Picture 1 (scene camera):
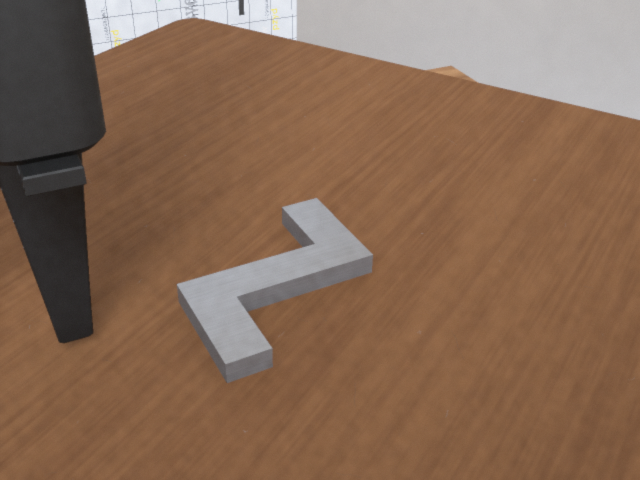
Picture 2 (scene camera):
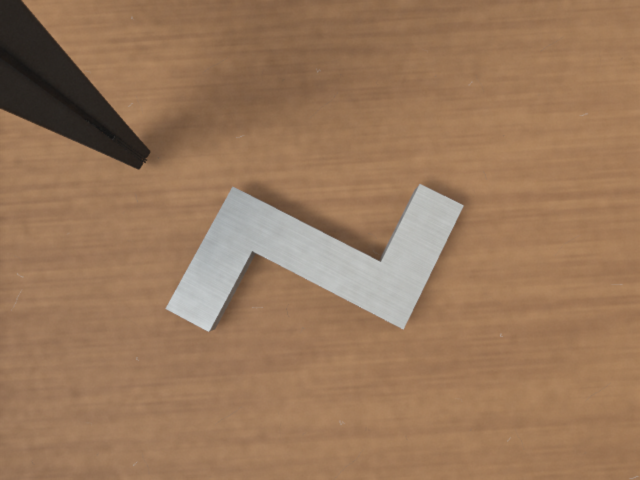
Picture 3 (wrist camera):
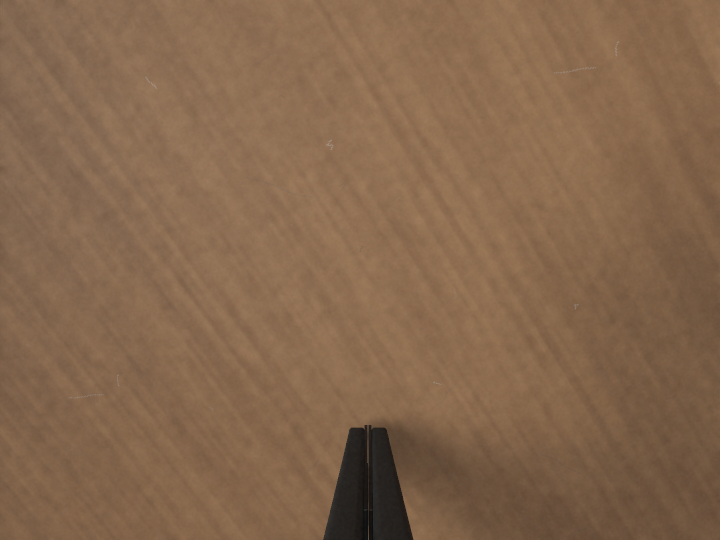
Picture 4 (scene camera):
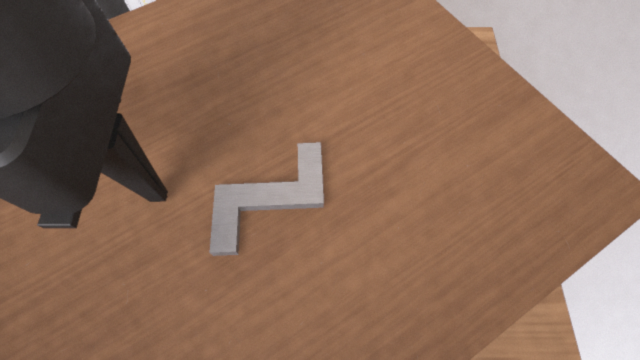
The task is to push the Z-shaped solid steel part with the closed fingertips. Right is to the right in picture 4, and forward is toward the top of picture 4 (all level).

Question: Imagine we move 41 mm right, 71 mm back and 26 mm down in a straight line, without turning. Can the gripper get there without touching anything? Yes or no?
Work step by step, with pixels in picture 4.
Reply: Path of the gripper's tip: [159, 196] to [207, 291]
Height above the table: 5 mm to -21 mm
After 16 mm, a finger hits the table at [160, 213].
Answer: No
